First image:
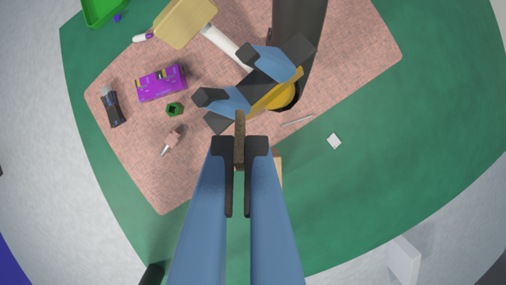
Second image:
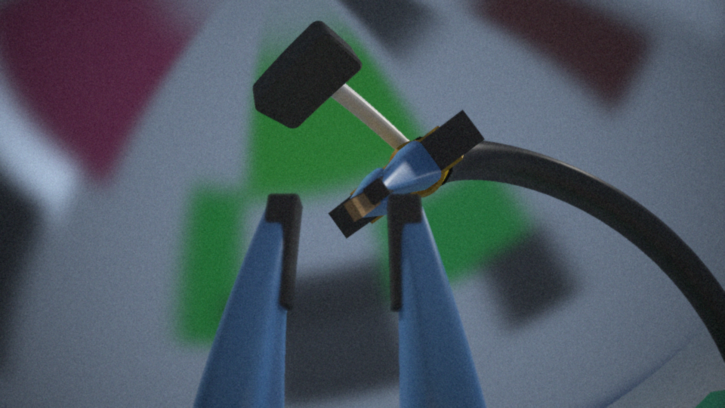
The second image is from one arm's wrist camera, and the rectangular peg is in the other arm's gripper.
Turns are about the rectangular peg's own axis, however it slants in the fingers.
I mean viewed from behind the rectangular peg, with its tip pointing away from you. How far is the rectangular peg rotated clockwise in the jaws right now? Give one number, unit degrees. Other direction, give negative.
-4

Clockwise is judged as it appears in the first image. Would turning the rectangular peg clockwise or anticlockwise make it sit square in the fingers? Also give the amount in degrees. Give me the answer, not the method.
4 degrees clockwise
